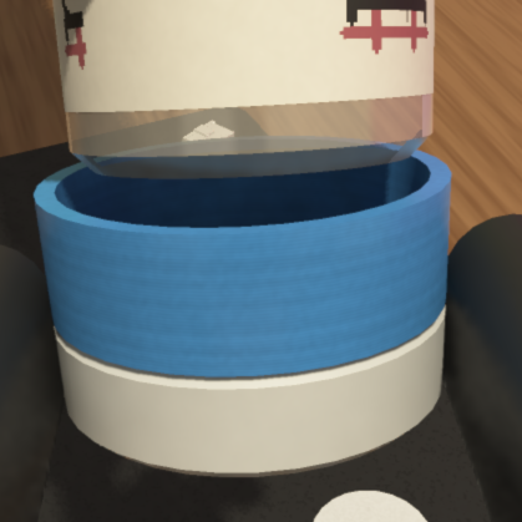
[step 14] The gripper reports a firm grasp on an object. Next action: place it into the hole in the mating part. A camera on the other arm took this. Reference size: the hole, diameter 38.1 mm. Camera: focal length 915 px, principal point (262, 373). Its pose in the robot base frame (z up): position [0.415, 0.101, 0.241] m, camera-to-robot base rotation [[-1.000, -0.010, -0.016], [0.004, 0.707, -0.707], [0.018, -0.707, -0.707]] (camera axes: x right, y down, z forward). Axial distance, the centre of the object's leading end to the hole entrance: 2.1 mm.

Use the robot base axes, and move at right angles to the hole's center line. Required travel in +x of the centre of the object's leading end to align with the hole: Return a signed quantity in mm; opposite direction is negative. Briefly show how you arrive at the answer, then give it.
Move right ≈ -1.0 mm, along [-1.00, -0.04, 0.05]
Move away from the camera ≈ 3.2 mm, along [0.02, -0.94, -0.34]
x: -1.0 × -1.0 + 3.2 × 0.02 = 1.1 mm
=> 1.1
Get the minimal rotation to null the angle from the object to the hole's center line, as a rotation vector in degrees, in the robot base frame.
[-7, 0, 0]
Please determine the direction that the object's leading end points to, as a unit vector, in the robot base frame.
[-0.06, 0.46, -0.89]
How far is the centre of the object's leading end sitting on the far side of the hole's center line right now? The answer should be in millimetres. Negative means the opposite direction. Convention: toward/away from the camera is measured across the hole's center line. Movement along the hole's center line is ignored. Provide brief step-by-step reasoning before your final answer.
Leading end at (252, 160), hole at (242, 175)
Gap along the axis ≈ 2.1 mm
Pushed straight in, it lands at (253, 182)
Its miss has a component of 7.2 px towards the camera
Scale that way ≈ 2.28 px/mm
Offset = 7.2 / 2.28 = 3.2 mm
=> -3.2
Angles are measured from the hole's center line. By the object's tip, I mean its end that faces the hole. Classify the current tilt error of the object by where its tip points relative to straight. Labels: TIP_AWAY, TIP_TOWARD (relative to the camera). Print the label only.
TIP_TOWARD
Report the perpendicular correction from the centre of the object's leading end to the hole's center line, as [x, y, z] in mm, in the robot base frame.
[1.1, -2.9, -1.1]
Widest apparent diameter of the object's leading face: 317 px
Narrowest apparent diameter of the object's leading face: 27 px
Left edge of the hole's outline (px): (57, 184)
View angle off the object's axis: 85°
